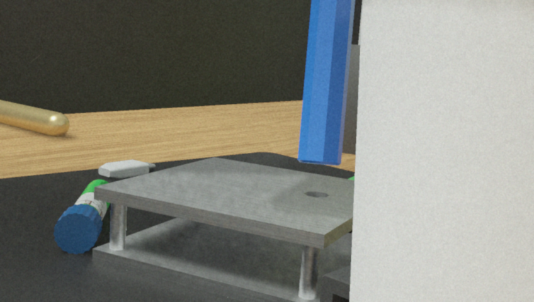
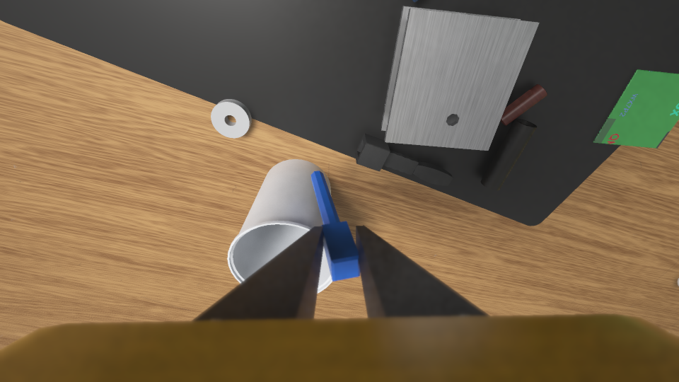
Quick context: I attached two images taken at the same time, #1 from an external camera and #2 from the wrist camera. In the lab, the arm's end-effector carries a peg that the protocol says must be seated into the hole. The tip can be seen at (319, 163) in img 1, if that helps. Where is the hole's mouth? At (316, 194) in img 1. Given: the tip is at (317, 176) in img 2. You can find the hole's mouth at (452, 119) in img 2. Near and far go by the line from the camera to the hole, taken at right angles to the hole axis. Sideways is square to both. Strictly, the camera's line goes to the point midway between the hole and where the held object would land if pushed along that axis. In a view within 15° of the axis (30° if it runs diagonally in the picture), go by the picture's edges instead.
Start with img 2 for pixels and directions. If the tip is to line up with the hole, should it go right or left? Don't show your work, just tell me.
Right

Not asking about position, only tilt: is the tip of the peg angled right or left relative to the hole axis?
Left

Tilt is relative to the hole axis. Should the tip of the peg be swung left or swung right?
It should be swung right.

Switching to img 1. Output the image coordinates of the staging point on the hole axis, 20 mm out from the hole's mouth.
(321, 134)

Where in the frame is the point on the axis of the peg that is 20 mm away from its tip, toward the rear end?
(328, 57)

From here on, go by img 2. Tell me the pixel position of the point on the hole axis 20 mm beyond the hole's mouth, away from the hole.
(463, 132)

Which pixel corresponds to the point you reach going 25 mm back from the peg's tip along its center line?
(323, 197)

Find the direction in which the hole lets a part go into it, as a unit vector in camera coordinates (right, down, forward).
[-0.01, -0.55, 0.83]

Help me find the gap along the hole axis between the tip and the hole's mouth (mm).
27 mm

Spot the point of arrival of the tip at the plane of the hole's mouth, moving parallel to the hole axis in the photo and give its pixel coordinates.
(319, 155)

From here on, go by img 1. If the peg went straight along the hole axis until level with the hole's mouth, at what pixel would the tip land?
(307, 301)
